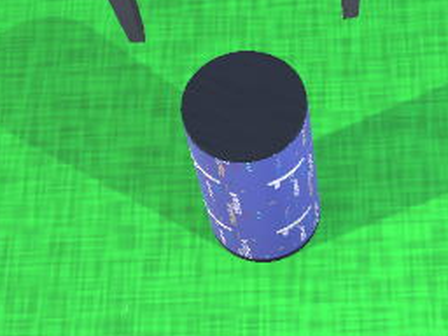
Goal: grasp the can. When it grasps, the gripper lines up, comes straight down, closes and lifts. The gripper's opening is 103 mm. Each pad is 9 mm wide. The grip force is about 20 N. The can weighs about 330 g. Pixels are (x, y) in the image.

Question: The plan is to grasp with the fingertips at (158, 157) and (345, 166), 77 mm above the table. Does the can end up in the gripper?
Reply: Yes.
